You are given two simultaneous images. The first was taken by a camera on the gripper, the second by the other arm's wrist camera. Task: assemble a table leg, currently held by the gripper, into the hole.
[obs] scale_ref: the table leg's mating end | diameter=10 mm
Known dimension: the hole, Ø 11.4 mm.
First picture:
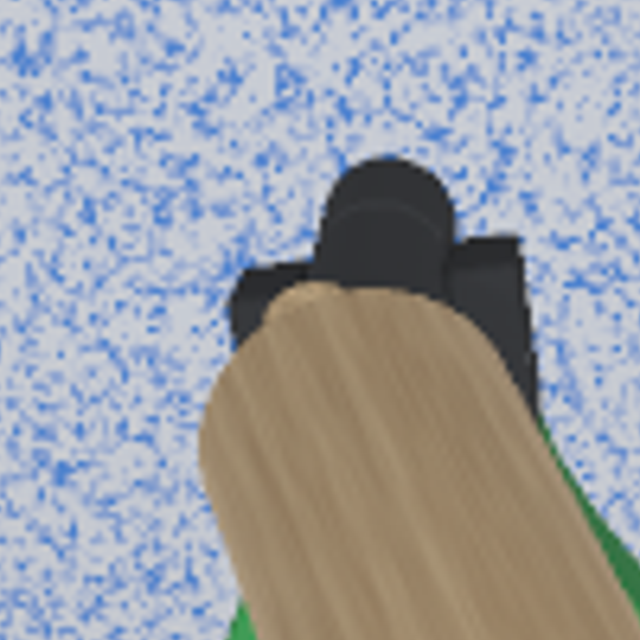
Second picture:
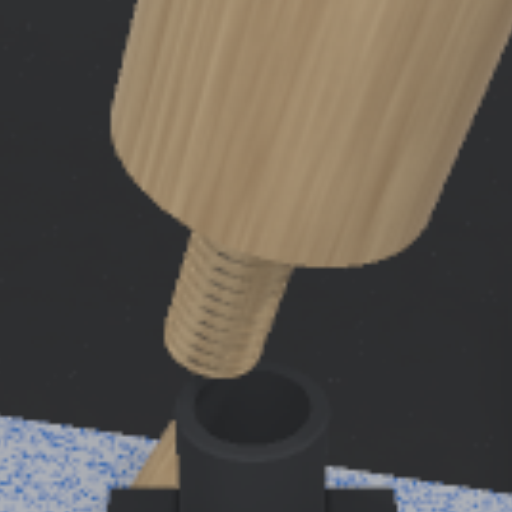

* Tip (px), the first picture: (310, 329)
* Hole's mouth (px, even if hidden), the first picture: (365, 365)
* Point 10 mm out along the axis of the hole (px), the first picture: (357, 408)
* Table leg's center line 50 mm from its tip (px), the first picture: (434, 610)
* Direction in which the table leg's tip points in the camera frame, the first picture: [-0.26, -0.61, 0.75]
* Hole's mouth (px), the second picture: (252, 406)
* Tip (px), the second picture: (211, 344)
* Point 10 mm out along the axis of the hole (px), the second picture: (252, 321)
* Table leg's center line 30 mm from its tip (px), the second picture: (300, 78)
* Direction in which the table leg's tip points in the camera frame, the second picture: [-0.26, 0.61, 0.75]
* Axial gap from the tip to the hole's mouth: 3.2 mm
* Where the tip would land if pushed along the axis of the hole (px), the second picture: (211, 370)
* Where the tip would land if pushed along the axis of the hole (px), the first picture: (313, 316)
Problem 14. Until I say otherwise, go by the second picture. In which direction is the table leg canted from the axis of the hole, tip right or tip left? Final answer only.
Left
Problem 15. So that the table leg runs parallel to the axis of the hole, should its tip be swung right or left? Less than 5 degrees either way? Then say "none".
Right
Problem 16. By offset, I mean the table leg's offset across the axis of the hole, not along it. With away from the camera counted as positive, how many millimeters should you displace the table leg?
-5.7 mm
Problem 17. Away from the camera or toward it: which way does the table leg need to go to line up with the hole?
toward
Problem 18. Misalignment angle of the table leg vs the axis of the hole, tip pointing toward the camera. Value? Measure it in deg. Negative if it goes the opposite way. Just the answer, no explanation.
-6
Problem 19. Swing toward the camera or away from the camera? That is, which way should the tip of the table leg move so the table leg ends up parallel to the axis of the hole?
Toward
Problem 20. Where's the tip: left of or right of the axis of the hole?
Left
